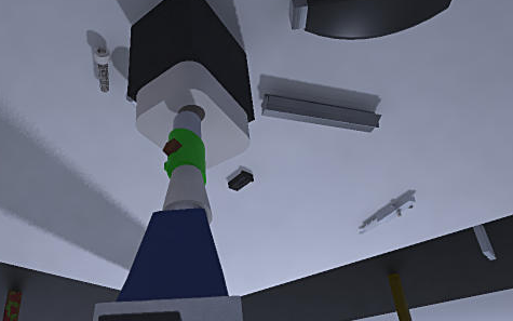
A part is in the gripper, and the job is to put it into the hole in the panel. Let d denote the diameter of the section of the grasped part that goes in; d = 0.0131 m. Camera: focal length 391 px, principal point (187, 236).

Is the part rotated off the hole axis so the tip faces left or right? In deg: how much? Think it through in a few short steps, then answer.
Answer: Tip at (187, 122)
50 mm back along its center line: (186, 199)
If it were straight, that would be at (190, 214)
The difference has a component of 2.6 px left
At about 2.45 px/mm, that's 2.6 / 2.45 = 1.1 mm
Its back end leans asin(1.1 / 50) = 1° that way, so its tip points right
Final answer: 1 deg right
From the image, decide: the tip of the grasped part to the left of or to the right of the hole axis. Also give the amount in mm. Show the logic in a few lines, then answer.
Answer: Tip at (187, 122), hole at (191, 114)
Gap along the axis ≈ 4.4 mm
Pushed straight in, it lands at (186, 115)
Its miss has a component of 4.5 px left
Scale that way ≈ 2.08 px/mm
Offset = 4.5 / 2.08 = 2.2 mm
Final answer: 2.2 mm left
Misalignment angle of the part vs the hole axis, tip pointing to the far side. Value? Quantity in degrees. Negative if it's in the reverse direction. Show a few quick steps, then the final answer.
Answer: Tip at (187, 122)
50 mm back along its center line: (186, 199)
If it were straight, that would be at (190, 214)
The difference has a component of 12.9 px to the near side
At about 1.23 px/mm, that's 12.9 / 1.23 = 10.5 mm
Its back end leans asin(10.5 / 50) = 12° that way, so its tip points to the far side
Final answer: 12
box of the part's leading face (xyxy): [173, 111, 200, 133]
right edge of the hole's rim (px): (205, 114)
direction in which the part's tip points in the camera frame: [0.00, -0.79, 0.61]
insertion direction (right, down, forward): [-0.03, -0.90, 0.44]
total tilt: 12 deg
